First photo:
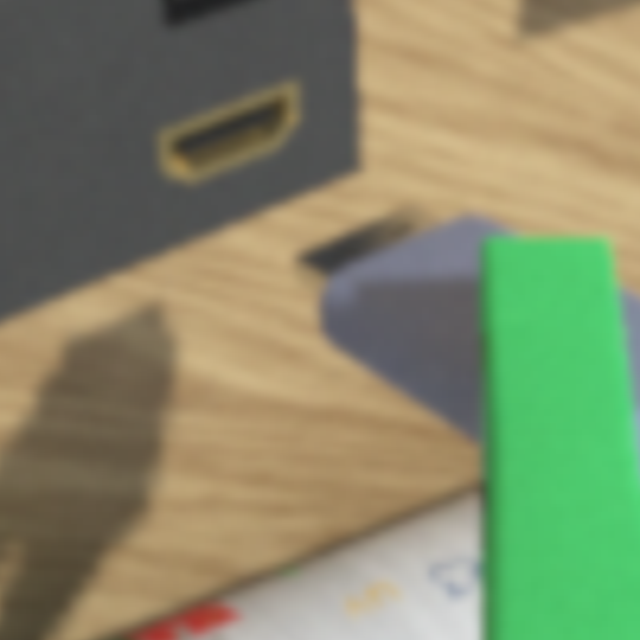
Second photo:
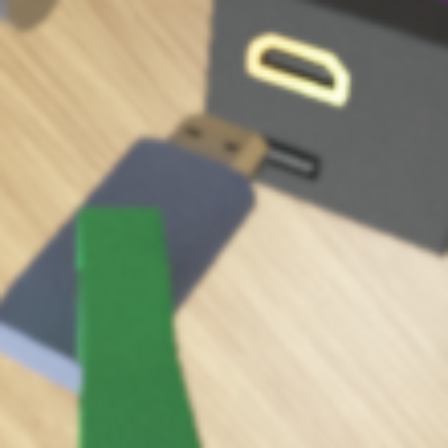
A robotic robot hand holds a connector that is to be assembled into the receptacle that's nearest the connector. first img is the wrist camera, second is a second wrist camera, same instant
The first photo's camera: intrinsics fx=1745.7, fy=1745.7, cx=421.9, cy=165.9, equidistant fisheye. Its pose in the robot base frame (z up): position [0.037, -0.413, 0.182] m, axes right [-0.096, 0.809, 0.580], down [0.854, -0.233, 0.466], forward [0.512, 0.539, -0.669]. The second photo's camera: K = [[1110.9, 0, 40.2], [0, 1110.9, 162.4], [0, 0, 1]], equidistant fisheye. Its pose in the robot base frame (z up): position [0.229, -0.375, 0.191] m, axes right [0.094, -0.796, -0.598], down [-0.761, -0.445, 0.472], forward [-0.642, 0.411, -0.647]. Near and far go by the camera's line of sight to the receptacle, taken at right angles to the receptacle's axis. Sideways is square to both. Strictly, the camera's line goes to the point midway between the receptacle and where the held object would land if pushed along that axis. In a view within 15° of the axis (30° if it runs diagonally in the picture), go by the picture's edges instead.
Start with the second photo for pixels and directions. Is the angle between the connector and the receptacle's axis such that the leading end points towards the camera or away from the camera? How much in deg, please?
towards, 10.6°

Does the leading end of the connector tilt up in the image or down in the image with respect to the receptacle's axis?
up

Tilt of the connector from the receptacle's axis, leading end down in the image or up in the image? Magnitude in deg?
up, 6.4°
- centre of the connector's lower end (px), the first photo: (354, 249)
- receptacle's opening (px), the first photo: (231, 135)
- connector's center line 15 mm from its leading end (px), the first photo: (443, 301)
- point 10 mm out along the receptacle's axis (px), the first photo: (280, 180)
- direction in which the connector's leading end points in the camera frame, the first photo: [-0.57, -0.28, 0.77]
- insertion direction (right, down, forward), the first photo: [-0.58, -0.47, 0.67]
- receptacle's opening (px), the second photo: (297, 66)
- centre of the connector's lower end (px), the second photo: (227, 132)
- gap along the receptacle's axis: 23.8 mm
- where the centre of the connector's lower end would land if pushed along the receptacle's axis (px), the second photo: (297, 65)
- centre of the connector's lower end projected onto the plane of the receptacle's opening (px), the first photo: (231, 137)
